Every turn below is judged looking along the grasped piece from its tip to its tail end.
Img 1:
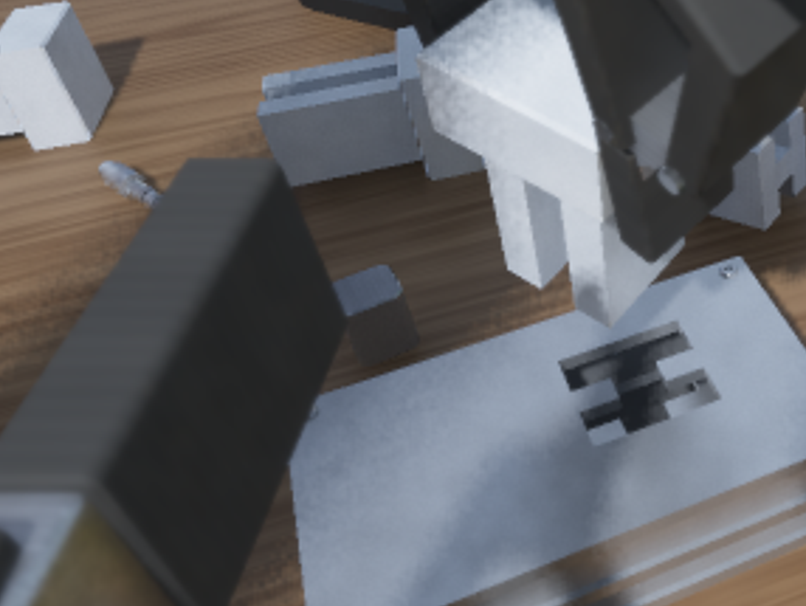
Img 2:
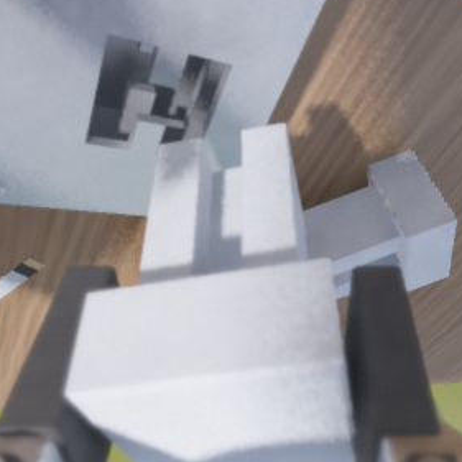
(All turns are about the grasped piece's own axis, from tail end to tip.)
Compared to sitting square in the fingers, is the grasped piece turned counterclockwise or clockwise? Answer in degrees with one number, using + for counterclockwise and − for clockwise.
-10
